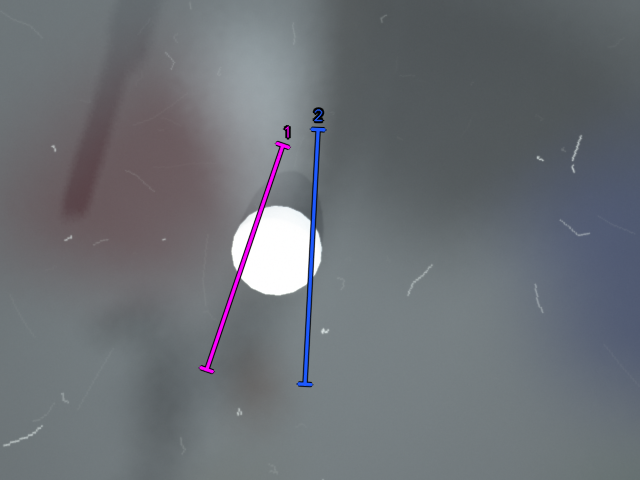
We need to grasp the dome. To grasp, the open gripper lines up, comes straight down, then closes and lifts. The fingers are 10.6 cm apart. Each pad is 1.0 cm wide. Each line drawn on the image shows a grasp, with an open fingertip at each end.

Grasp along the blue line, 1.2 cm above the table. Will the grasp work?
No.
